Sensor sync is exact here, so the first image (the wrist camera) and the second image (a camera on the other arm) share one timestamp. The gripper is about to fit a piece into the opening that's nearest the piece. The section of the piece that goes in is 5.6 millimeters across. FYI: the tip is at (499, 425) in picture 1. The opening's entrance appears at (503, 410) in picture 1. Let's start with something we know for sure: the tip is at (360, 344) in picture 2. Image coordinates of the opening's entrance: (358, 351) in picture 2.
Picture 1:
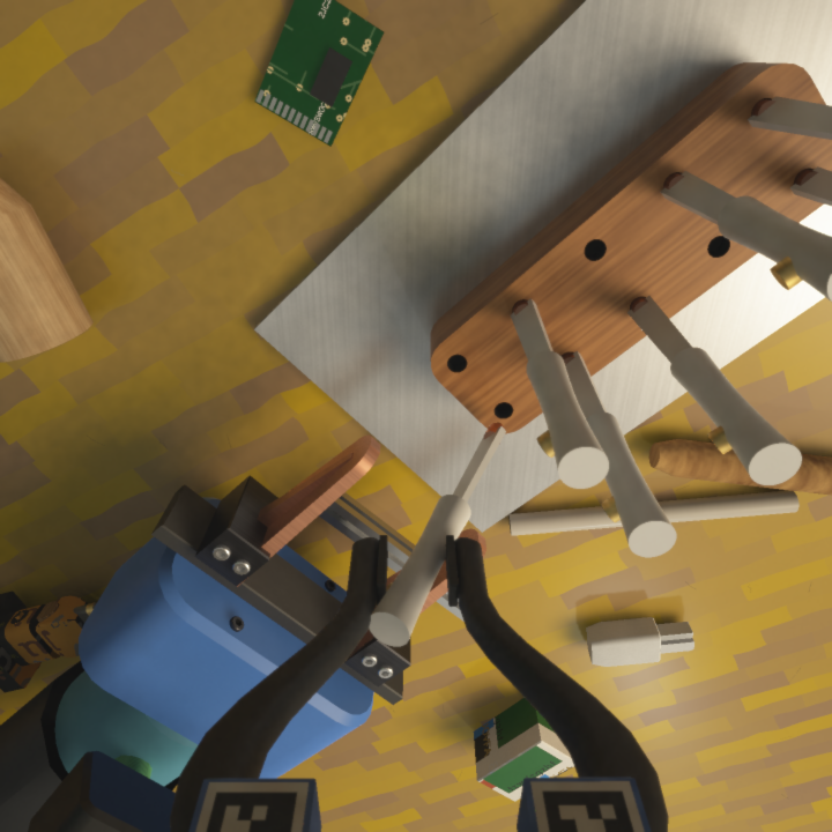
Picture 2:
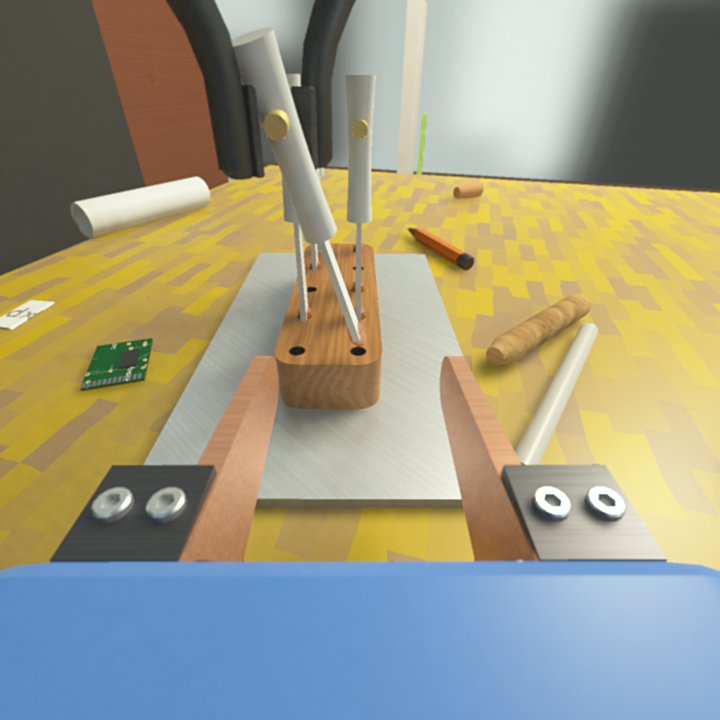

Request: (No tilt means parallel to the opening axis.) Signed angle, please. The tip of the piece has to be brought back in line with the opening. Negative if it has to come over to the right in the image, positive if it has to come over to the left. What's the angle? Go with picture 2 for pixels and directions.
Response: 13.9°
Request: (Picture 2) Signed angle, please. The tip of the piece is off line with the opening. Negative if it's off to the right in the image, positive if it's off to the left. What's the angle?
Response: -13.9°
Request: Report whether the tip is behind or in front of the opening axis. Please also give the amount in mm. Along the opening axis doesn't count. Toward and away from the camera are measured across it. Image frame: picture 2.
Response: 3.1 mm in front
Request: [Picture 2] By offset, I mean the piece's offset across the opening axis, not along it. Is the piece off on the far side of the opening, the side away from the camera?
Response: No
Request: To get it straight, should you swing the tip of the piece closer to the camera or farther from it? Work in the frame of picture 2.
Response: closer
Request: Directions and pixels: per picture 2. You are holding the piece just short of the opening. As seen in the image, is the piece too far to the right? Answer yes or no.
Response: Yes
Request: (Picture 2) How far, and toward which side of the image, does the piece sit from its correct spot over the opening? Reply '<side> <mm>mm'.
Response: right 0.7mm
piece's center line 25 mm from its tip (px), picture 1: (477, 465)
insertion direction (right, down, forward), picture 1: [0.01, -0.49, 0.87]
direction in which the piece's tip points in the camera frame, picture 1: [0.36, -0.45, 0.82]
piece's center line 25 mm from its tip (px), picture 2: (342, 293)
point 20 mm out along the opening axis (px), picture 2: (358, 304)
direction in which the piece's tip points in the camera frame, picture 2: [0.23, 0.61, 0.76]
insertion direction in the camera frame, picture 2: [-0.01, 0.81, 0.59]
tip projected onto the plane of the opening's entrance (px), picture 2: (360, 356)
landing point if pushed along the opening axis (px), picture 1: (497, 417)
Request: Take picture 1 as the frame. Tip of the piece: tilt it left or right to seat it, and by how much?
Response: Left by 19.6°
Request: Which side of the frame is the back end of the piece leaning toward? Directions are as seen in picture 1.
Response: Left
